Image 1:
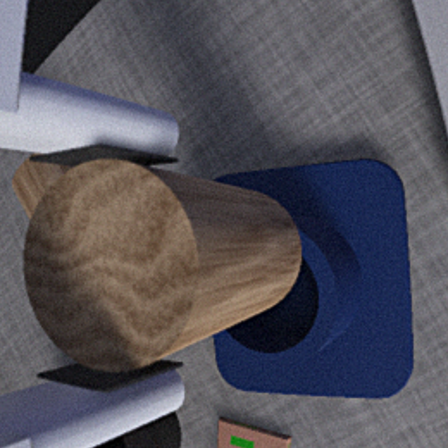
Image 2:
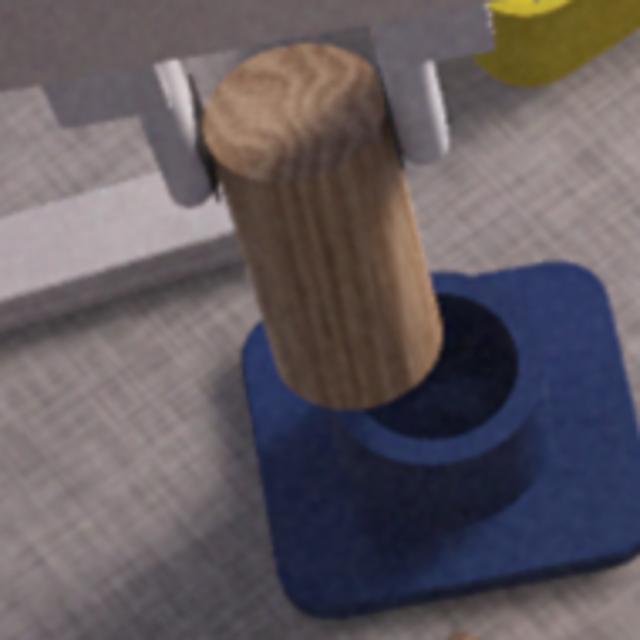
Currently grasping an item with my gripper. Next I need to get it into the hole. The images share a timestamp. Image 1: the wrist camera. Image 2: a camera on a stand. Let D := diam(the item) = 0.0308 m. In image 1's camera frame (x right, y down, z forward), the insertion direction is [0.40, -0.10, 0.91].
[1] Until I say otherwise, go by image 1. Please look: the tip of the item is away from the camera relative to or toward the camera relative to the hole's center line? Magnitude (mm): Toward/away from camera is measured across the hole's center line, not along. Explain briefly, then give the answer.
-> Image 1: leading end at [240, 252], hole at [263, 296]
Image 2: leading end at [357, 342], hole at [433, 365]
Let g be the gap along the axis, d the offset away from image 1's camera, and s the offset downward in image 1
s ≈ -12.6 mm
In image 1 it looks 1.2 mm out along the axis: 0.46 g + 0.89 d + 0.08 s = 1.2
In image 2 it looks 6.2 mm out along the axis: 0.52 g - 0.82 d + 0.24 s = 6.2
Solving: g = 11.9 mm, d = -3.7 mm
=> toward, 3.7 mm
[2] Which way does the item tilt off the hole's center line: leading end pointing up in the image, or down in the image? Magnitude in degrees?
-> down, 1°
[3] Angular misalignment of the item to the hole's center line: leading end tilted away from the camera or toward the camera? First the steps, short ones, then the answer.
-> Leading end at [240, 252]
50 mm back along its center line: [138, 262]
If it were straight, that would be at [104, 280]
The difference has a component of 35.7 px toward the camera
At about 4.55 px/mm, that's 35.7 / 4.55 = 7.8 mm
Its back end leans asin(7.8 / 50) = 9° that way, so its leading end points away from the camera
=> away
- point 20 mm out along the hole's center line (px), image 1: [227, 310]
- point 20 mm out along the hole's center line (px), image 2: [425, 308]
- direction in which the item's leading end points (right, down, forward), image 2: [0.12, 0.55, 0.83]
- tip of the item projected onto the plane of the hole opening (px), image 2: [363, 375]
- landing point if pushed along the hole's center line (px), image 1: [261, 247]
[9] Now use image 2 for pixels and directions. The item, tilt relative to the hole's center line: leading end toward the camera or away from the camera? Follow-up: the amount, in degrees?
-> toward, 8°
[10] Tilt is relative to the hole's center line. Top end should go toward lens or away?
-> toward
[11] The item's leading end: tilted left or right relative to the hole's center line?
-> right
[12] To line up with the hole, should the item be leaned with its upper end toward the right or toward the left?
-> Its upper end should be leaned toward the right.
